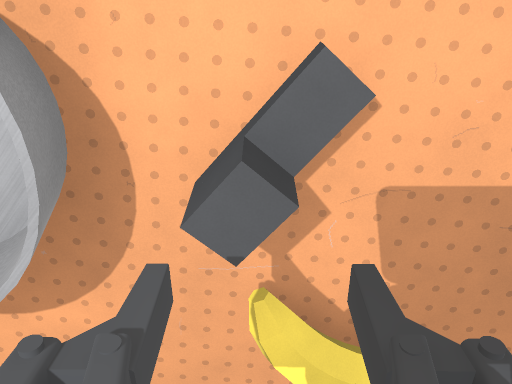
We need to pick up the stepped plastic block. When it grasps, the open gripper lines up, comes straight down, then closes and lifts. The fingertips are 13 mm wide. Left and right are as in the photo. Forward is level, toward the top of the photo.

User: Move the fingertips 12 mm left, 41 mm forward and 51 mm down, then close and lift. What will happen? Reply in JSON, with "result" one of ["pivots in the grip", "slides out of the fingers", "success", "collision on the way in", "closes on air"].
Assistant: {"result": "closes on air"}

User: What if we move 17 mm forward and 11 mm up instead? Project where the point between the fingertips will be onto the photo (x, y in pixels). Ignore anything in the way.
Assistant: (260, 254)

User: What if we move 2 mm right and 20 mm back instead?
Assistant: (265, 338)
